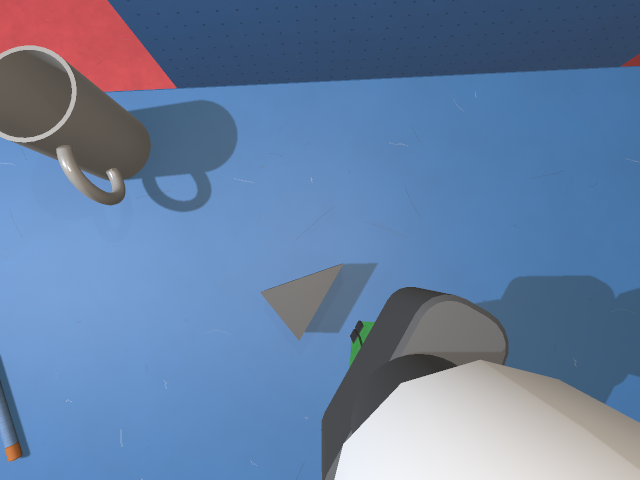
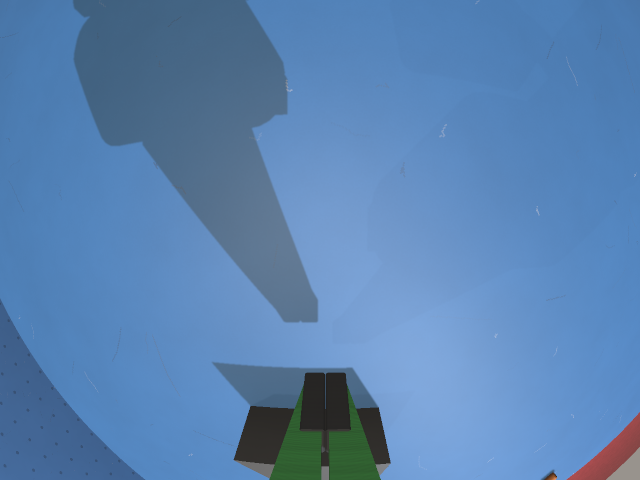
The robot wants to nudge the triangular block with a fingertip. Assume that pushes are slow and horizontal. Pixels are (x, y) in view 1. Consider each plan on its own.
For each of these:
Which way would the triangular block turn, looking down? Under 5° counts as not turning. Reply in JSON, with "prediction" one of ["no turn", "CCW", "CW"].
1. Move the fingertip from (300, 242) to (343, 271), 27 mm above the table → {"prediction": "CW"}
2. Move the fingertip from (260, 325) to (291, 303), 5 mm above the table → {"prediction": "no turn"}
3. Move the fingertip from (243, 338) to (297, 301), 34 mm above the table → {"prediction": "no turn"}
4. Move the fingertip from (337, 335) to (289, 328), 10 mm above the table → {"prediction": "CW"}
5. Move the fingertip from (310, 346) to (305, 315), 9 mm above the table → {"prediction": "CW"}
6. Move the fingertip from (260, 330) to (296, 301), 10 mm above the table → {"prediction": "no turn"}
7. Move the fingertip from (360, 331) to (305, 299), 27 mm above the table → {"prediction": "no turn"}
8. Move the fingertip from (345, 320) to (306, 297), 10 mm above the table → {"prediction": "no turn"}
